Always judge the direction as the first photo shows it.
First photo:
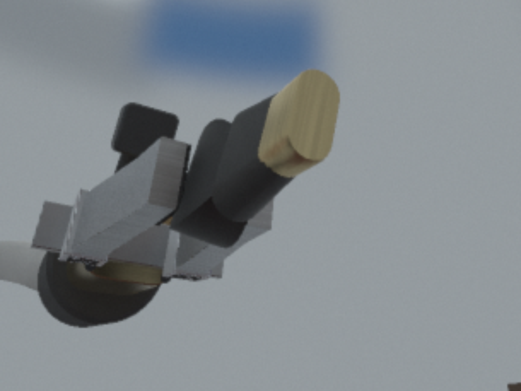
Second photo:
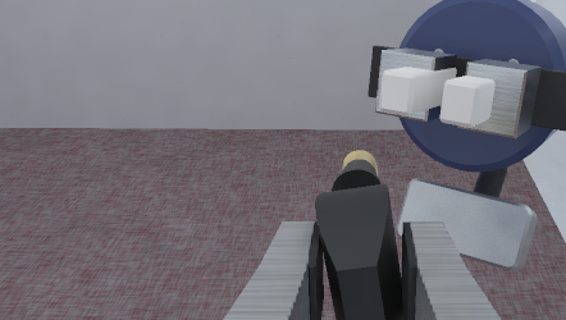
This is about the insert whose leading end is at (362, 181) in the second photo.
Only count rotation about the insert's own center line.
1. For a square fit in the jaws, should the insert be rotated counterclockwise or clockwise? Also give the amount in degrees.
counterclockwise, 8°
